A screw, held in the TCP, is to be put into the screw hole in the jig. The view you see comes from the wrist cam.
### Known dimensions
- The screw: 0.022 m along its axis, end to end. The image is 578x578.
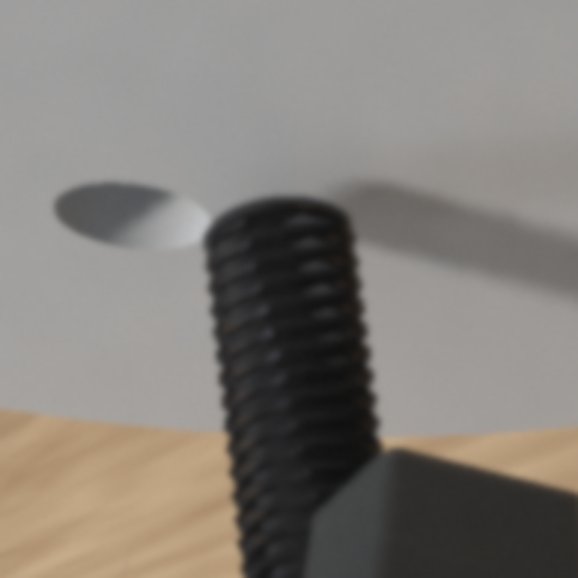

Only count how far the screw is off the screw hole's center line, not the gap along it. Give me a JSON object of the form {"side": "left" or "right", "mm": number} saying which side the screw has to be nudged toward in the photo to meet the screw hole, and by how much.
{"side": "left", "mm": 5.7}
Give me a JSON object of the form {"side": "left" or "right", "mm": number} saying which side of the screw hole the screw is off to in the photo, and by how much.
{"side": "right", "mm": 5.7}
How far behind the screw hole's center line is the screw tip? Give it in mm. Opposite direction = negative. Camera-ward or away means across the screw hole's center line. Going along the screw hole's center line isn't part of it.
-4.4
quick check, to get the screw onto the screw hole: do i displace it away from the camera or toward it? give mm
away from the camera, 4.4 mm
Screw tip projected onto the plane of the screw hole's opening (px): (281, 186)
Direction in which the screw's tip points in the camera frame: [-0.14, -0.95, 0.29]
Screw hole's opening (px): (132, 217)
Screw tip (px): (278, 229)
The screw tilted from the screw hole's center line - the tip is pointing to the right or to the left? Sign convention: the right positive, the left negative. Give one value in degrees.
-10
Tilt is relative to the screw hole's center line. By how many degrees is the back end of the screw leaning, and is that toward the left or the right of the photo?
10°, toward the right.
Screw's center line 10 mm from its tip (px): (307, 470)
